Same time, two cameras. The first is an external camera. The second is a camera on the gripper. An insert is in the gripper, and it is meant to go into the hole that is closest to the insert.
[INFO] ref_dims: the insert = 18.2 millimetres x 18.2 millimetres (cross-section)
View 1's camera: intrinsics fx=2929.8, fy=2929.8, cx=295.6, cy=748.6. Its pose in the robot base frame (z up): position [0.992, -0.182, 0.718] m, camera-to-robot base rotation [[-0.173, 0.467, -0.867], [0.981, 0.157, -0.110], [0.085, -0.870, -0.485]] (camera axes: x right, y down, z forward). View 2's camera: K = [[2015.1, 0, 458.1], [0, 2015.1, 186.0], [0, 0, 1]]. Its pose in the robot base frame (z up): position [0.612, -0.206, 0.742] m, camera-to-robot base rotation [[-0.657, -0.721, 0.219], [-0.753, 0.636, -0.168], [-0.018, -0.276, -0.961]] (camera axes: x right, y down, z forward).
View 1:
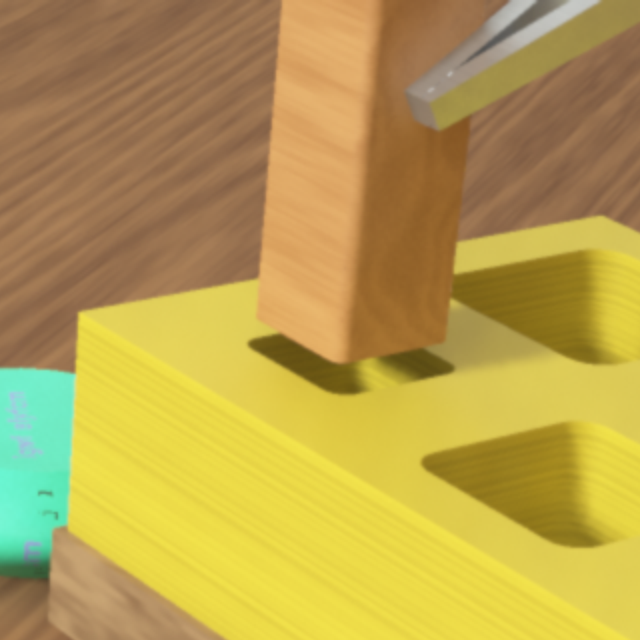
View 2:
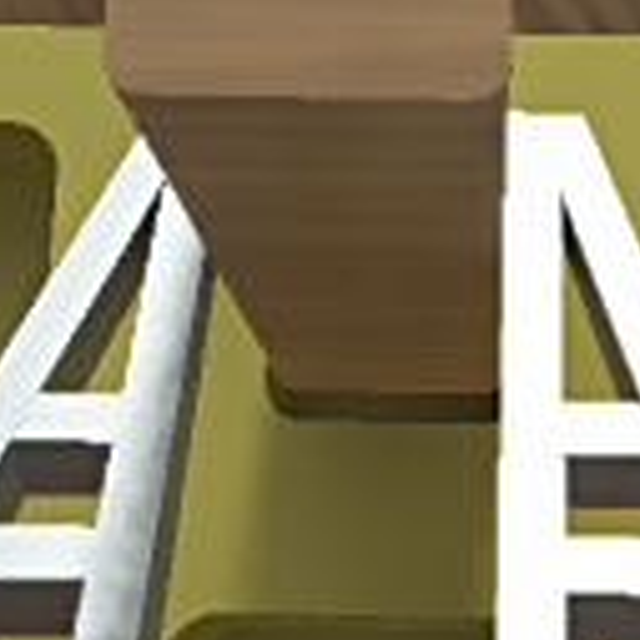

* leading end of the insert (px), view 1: [350, 328]
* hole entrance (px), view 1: [351, 356]
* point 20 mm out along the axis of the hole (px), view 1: [366, 204]
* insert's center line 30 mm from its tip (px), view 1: [373, 96]
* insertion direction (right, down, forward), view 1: [-0.08, 0.87, 0.49]
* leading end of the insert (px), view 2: [392, 280]
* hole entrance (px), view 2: [395, 297]
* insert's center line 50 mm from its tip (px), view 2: [349, 75]
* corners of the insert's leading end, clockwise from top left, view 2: [285, 169], [507, 173], [503, 394], [274, 389]
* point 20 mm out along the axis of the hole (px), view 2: [381, 235]
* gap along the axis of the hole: 3.8 mm
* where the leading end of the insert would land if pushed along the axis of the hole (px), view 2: [395, 291]
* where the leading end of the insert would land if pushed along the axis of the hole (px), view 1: [347, 356]
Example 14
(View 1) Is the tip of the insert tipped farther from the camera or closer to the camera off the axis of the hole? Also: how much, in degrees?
0°
